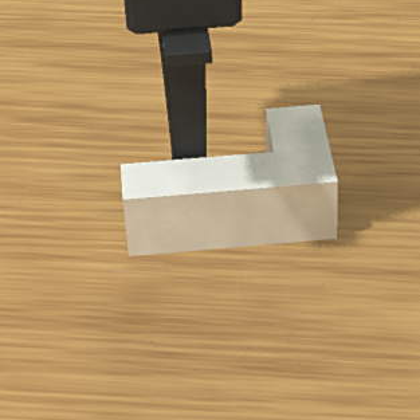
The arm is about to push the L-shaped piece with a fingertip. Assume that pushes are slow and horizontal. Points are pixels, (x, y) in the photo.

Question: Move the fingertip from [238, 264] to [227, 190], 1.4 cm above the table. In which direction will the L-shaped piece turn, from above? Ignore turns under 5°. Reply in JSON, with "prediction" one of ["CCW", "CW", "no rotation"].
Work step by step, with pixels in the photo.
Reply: In the photo, it goes mostly up.
The center of mass is at [247, 189].
The push's line passes left of the center of mass.
Pushing up, left of the center of mass, turns it clockwise.
Answer: {"prediction": "CW"}
